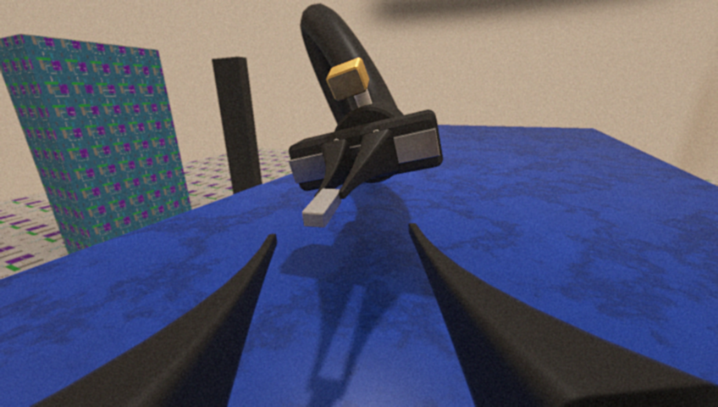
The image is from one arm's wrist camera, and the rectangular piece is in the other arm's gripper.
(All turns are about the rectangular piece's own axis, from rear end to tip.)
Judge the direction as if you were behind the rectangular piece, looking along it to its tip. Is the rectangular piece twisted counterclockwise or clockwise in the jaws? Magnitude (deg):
Counterclockwise, 13 degrees
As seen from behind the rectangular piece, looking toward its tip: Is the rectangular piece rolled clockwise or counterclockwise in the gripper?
Counterclockwise
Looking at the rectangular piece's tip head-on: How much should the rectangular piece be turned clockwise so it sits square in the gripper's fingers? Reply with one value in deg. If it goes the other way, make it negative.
-13
